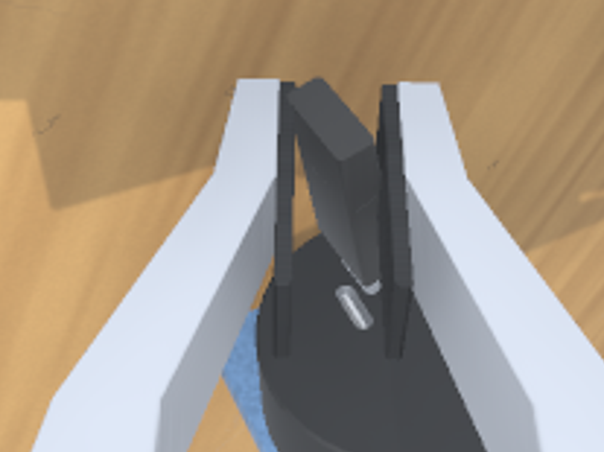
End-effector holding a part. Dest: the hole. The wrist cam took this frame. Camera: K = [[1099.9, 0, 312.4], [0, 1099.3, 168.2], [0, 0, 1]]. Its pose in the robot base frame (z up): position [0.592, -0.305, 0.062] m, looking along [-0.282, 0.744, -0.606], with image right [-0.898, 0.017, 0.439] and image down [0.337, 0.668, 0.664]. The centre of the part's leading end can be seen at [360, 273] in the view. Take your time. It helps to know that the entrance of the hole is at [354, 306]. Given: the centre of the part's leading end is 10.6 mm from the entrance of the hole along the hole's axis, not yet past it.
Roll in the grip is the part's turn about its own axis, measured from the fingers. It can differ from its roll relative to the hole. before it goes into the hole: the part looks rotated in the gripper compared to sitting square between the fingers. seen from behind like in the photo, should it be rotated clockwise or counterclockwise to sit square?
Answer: clockwise
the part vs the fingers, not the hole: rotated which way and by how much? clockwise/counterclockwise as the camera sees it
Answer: counterclockwise, 32°
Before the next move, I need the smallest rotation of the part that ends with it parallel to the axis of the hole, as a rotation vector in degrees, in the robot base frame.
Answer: [3, 0, -9]
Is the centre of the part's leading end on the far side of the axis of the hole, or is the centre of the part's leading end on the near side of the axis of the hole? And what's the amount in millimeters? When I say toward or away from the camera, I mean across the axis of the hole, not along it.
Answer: 1.3 mm to the near side
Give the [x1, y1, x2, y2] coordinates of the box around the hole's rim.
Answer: [336, 285, 372, 329]
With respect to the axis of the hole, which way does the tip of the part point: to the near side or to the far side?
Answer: Far side
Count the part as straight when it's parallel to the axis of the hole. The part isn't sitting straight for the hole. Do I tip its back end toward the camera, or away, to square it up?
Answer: Away
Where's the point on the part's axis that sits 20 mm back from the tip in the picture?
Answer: [345, 197]
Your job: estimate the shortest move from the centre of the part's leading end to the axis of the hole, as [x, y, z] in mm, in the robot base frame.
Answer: [0.1, 0.0, -1.6]
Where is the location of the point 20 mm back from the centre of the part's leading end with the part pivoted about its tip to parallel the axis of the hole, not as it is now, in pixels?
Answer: [363, 183]
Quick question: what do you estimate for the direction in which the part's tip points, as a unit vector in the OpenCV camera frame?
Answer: [0.13, 0.57, 0.81]
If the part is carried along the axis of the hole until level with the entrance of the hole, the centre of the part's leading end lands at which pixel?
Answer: [359, 314]
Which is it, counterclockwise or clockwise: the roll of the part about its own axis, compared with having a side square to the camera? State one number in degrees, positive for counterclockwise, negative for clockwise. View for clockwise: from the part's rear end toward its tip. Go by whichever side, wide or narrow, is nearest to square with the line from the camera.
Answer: 23
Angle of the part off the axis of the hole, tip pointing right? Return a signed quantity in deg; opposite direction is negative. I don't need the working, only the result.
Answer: 6
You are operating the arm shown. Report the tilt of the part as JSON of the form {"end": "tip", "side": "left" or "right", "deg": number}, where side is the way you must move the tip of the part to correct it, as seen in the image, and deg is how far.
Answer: {"end": "tip", "side": "left", "deg": 6}
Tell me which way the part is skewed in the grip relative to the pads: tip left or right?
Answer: Right
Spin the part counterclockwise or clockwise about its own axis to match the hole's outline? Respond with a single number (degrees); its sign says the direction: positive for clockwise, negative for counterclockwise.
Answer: 5
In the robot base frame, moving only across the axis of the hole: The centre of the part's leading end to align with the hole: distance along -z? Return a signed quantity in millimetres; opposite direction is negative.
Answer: 1.6
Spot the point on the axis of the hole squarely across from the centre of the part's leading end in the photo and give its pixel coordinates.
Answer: [355, 265]
